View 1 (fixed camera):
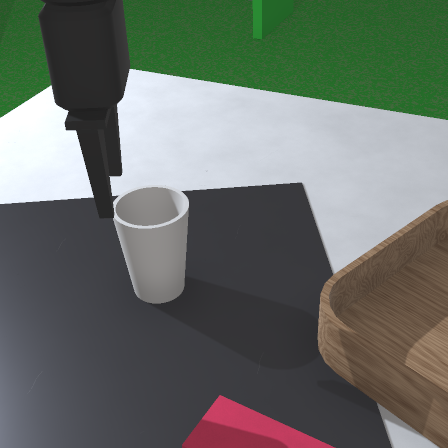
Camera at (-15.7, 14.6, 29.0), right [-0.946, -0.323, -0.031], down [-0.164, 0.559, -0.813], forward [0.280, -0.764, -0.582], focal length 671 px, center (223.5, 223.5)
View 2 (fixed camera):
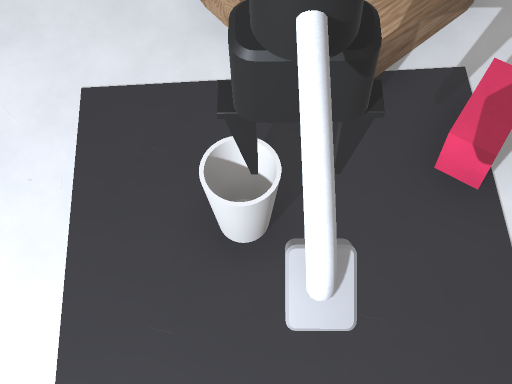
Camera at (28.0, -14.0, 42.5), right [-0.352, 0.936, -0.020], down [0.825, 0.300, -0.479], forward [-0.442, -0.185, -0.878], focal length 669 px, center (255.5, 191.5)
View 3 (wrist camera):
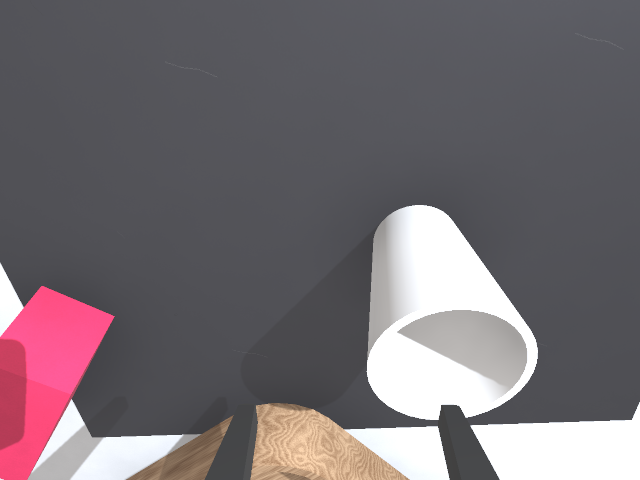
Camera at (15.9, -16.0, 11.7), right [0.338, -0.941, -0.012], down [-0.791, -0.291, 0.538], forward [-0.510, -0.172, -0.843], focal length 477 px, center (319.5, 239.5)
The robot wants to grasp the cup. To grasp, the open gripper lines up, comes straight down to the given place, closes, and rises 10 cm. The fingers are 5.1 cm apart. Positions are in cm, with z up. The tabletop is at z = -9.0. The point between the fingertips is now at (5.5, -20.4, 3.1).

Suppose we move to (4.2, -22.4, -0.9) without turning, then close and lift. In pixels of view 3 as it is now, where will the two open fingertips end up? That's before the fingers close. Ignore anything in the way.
(313, 355) and (450, 356)

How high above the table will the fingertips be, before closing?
8.1 cm

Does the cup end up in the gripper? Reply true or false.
true

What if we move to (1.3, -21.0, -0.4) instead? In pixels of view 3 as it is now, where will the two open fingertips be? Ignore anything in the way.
(252, 406) and (383, 407)

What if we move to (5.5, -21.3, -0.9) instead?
(294, 323) and (439, 323)
